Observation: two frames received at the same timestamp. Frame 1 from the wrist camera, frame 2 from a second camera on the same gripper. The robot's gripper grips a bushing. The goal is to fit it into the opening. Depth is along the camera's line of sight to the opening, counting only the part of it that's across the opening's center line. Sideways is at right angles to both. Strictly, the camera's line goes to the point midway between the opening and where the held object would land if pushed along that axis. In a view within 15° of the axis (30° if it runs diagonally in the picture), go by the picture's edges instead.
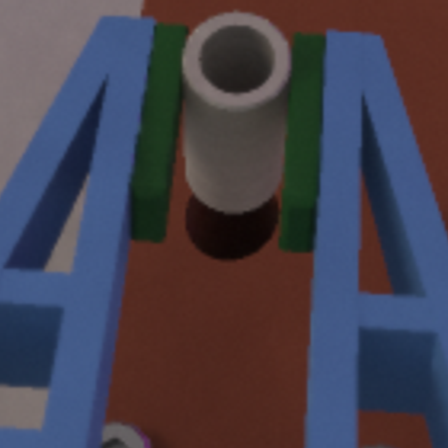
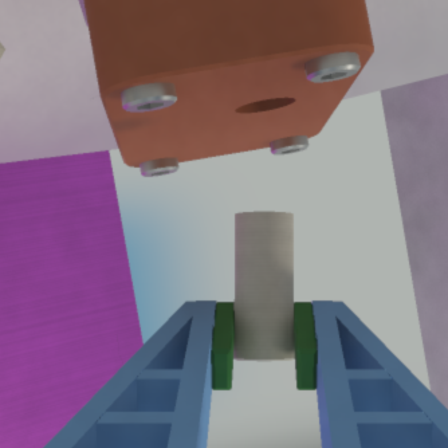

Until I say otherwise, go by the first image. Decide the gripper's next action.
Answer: Swing the bushing's back end 9 degrees to the left and 5 degrees away from the viewer, pivoting on its tip. Shift the bushing 1.7 mm to the left and 2.9 mm away from the viewer. Then guide it straight in.
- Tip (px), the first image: (234, 166)
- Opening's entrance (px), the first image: (231, 214)
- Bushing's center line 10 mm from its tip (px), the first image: (235, 112)
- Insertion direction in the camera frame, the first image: [0.13, 0.58, 0.80]
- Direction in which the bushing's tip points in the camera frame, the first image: [-0.05, 0.58, 0.81]
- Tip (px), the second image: (264, 214)
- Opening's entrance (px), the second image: (265, 105)
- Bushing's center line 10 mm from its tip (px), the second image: (264, 290)
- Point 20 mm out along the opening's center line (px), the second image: (292, 252)
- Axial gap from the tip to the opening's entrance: 14.5 mm
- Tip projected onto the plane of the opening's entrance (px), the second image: (244, 106)
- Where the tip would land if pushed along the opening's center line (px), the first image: (262, 235)
